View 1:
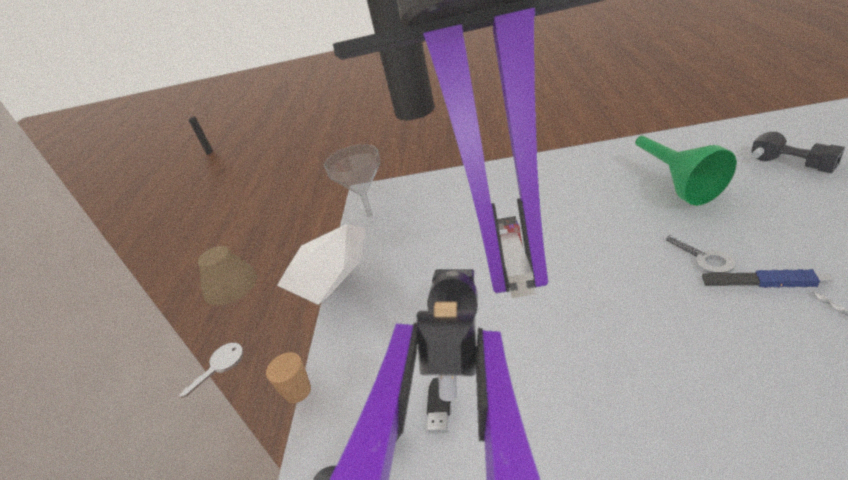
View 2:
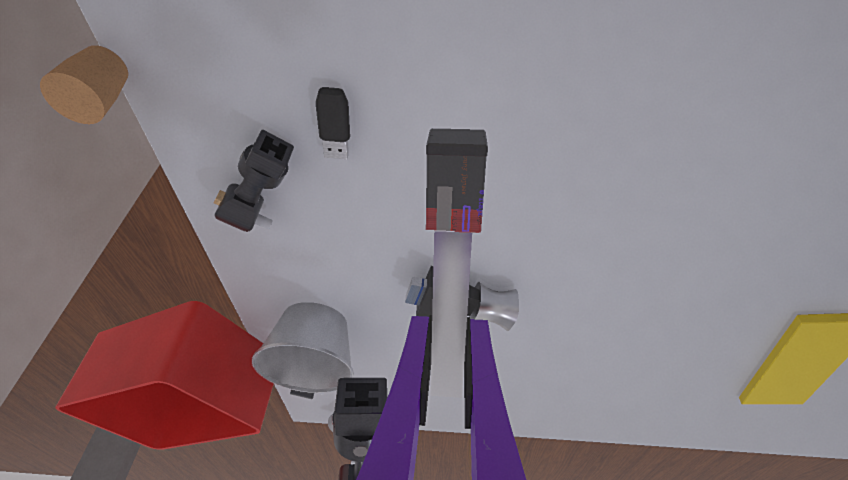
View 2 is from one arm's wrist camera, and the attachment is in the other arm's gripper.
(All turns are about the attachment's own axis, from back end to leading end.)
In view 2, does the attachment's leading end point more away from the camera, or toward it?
toward
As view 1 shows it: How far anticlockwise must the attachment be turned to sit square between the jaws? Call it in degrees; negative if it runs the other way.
-5
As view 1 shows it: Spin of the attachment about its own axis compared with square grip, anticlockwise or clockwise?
anticlockwise
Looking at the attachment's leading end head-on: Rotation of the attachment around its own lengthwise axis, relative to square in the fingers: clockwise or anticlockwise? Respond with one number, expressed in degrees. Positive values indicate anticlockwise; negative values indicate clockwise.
-5
